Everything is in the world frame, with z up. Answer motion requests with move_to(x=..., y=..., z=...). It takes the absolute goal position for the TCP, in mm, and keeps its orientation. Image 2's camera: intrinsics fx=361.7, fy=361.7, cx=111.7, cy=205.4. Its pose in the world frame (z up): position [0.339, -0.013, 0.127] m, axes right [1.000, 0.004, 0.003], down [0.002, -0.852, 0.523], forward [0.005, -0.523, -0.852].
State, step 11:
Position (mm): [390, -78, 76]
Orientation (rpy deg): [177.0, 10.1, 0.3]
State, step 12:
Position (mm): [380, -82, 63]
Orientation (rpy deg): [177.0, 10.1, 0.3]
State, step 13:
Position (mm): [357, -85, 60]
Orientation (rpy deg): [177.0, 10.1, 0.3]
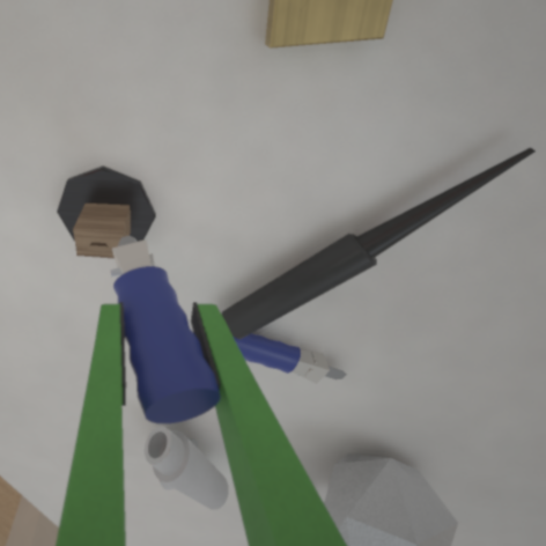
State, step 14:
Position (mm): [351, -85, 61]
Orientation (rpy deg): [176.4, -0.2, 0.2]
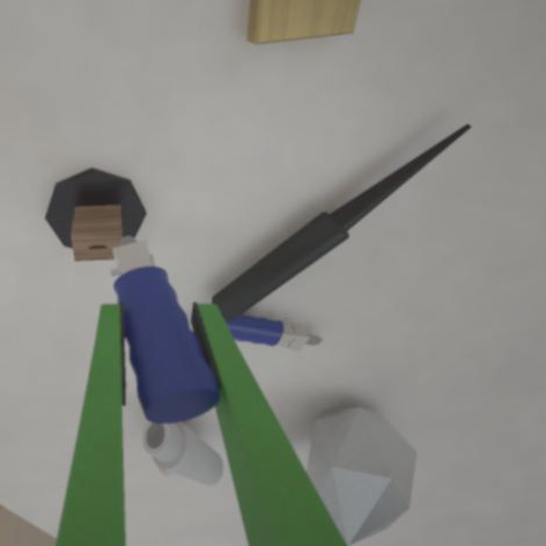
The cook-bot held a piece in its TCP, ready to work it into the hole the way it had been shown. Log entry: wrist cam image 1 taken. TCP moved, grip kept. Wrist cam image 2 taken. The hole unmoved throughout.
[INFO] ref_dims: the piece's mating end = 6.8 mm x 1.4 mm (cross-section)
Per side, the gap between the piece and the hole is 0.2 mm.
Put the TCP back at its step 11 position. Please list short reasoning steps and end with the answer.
Now at [351, -85, 61]
Move by [39, 7, 15]
x: 351 + 39 = 390
y: -85 + 7 = -78
z: 61 + 15 = 76
So: move_to(x=390, y=-78, z=76)

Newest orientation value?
[176.4, -0.2, 0.2]

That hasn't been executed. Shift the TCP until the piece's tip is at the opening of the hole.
move_to(x=341, y=-90, z=60)
